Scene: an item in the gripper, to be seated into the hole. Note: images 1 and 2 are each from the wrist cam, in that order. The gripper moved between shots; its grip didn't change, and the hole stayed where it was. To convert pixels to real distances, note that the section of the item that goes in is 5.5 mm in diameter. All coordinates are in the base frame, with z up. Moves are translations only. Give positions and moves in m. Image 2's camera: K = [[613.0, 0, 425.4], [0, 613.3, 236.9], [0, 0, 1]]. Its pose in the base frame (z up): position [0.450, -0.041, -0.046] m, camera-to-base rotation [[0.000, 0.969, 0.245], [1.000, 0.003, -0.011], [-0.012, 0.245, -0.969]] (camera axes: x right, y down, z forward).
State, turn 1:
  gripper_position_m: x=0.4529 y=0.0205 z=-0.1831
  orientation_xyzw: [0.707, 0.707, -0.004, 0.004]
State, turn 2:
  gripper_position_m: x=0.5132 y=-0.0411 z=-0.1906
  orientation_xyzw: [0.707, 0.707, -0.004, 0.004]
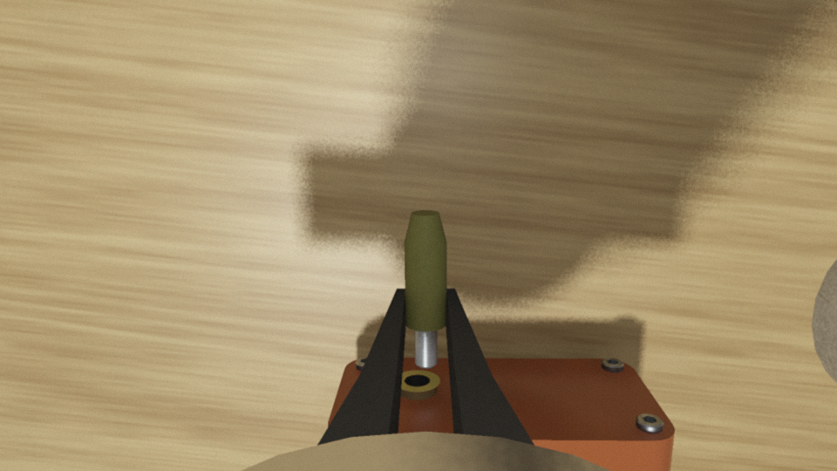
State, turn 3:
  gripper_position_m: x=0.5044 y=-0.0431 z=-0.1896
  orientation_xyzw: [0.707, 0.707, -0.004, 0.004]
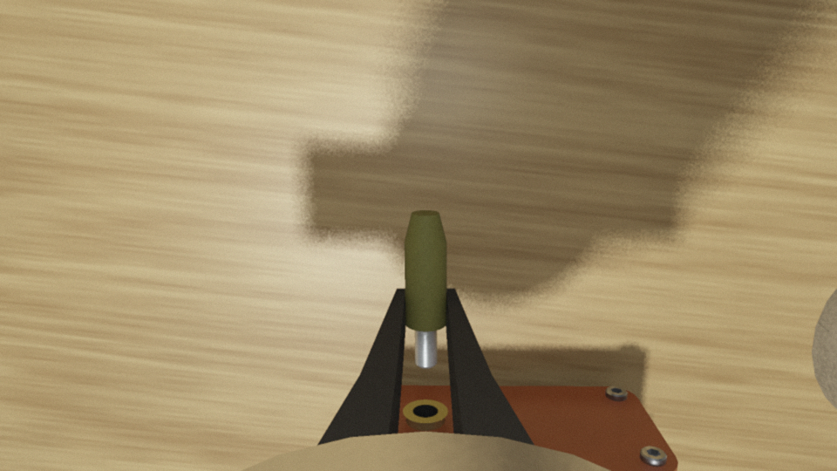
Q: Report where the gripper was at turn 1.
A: x=0.4529 y=0.0205 z=-0.1831
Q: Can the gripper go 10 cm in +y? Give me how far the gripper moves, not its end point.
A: x=0.0000 y=0.1000 z=0.0000
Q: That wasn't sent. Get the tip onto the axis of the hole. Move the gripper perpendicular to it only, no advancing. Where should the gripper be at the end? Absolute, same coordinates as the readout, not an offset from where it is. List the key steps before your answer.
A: Now at x=0.5044 y=-0.0431 z=-0.1896
Move by x=0.0000 y=-0.0001 z=0.0033
x: 0.5044 + 0.0000 = 0.5044
y: -0.0431 - 0.0001 = -0.0432
z: -0.1896 + 0.0033 = -0.1863
=> x=0.5044 y=-0.0432 z=-0.1863
